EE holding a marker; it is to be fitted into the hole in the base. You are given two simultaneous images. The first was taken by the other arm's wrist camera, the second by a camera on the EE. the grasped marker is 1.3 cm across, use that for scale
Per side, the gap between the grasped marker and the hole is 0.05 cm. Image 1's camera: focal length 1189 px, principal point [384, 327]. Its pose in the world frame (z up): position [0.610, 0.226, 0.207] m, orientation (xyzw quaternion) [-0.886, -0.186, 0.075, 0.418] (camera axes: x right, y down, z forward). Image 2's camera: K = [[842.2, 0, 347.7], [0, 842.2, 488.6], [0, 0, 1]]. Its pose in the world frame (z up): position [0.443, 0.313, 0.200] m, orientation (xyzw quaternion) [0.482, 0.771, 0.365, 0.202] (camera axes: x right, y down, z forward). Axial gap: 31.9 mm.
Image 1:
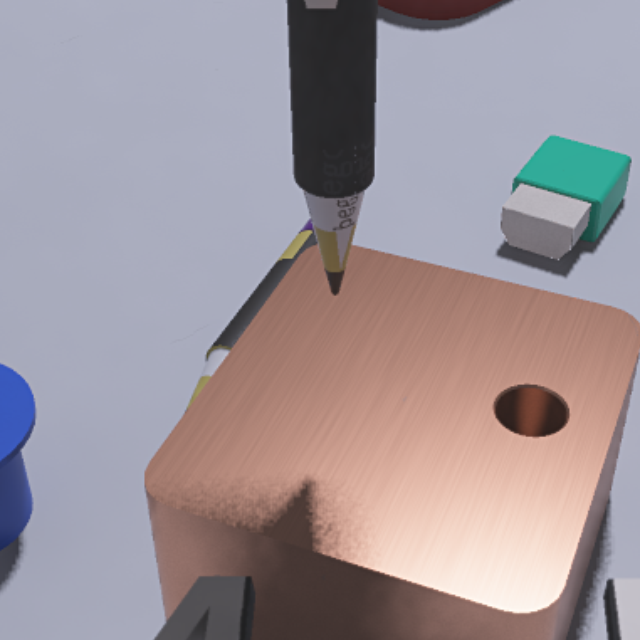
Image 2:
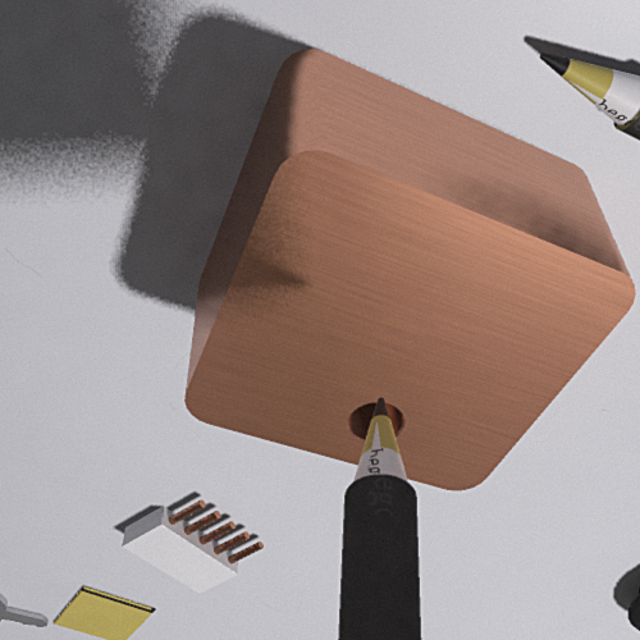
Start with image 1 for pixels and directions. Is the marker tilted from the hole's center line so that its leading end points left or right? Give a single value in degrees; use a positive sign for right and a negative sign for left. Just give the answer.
0

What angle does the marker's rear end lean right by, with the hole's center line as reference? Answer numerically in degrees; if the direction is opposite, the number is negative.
0

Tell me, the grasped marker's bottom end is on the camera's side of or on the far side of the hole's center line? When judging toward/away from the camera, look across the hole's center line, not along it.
camera's side

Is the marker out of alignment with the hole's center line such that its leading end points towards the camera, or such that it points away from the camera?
away

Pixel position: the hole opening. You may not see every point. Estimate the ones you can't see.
[531, 410]

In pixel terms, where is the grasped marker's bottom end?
[335, 292]

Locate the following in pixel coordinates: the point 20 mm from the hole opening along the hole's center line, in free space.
[542, 331]

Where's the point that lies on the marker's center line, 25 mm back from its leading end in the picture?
[334, 177]

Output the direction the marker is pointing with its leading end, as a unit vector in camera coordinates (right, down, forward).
[-0.02, 0.72, 0.69]

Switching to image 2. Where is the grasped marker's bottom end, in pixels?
[381, 399]

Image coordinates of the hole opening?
[375, 423]

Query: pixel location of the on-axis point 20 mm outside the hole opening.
[381, 481]

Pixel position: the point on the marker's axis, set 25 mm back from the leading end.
[380, 495]

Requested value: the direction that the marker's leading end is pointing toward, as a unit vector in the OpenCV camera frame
[0.03, -0.75, 0.66]

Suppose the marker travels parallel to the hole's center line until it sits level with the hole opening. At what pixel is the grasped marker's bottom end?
[371, 301]

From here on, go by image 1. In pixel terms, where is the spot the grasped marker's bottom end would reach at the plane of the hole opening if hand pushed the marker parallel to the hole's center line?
[336, 423]

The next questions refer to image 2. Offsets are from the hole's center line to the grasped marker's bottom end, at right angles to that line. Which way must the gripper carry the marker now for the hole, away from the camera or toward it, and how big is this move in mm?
Away from the camera, 38.4 mm.
